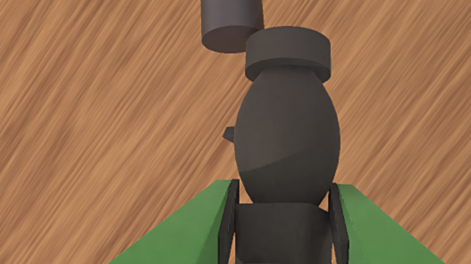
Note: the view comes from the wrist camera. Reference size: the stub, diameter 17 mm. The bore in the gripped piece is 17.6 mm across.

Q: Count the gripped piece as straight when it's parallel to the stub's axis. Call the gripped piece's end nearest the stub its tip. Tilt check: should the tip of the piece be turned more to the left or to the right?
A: left
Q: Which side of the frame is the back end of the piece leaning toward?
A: Left
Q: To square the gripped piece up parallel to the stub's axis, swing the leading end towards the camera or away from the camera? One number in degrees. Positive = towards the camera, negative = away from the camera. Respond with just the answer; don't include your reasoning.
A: 0
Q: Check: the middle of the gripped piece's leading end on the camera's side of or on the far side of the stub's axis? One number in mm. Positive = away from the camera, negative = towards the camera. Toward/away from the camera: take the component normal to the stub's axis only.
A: 0
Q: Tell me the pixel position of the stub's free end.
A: [233, 40]
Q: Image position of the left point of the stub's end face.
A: [201, 42]
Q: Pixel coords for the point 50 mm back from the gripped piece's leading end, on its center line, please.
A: [285, 249]
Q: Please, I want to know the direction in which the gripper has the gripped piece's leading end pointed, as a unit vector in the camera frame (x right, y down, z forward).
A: [0.05, -0.91, 0.42]
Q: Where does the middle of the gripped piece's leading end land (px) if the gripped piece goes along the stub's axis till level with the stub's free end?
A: [287, 35]
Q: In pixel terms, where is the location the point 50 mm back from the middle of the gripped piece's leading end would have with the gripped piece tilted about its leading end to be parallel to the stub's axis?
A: [310, 248]
